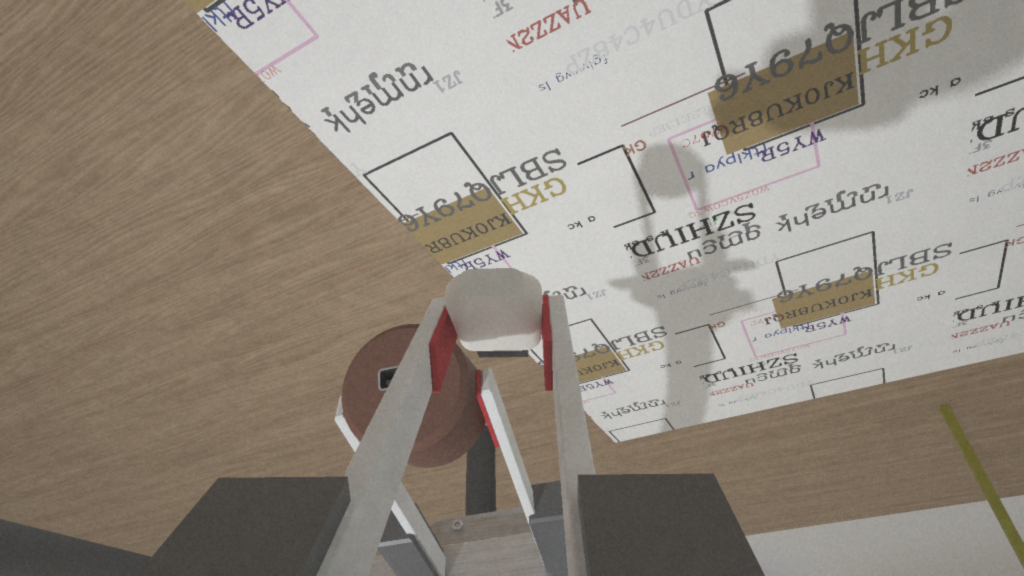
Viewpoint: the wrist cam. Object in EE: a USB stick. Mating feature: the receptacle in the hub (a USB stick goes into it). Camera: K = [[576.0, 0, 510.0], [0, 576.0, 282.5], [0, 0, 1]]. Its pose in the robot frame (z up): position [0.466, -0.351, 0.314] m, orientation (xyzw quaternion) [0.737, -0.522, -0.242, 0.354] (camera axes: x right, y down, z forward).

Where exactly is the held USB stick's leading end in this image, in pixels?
(503, 348)
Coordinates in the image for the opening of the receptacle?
(402, 375)
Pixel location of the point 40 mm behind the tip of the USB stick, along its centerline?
(490, 282)
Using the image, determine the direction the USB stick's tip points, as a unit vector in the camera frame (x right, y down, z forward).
[0.05, 0.40, 0.92]
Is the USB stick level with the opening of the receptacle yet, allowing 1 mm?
no
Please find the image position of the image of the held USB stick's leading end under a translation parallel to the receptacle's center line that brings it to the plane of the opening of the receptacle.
(515, 368)
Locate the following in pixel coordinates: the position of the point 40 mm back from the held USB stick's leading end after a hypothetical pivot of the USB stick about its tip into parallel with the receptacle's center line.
(461, 278)
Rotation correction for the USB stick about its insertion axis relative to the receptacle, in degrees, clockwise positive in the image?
-8
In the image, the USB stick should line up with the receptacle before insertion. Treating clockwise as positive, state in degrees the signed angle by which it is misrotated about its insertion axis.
+8°
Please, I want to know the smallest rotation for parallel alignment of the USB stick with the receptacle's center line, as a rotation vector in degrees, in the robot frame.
[-3, 1, 7]
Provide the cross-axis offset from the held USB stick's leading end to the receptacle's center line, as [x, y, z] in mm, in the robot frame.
[-15.8, 27.5, -1.3]
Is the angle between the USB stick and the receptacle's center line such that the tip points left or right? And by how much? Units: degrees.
left, 8°
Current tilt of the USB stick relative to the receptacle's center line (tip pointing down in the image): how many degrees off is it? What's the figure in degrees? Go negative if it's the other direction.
-2
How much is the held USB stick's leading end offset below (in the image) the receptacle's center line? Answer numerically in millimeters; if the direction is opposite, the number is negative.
-1
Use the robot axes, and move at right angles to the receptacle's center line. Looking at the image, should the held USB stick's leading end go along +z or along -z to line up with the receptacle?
-z
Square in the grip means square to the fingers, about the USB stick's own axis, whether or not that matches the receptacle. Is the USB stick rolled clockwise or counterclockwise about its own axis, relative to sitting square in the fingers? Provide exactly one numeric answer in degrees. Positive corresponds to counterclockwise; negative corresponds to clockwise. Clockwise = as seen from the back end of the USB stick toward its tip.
0
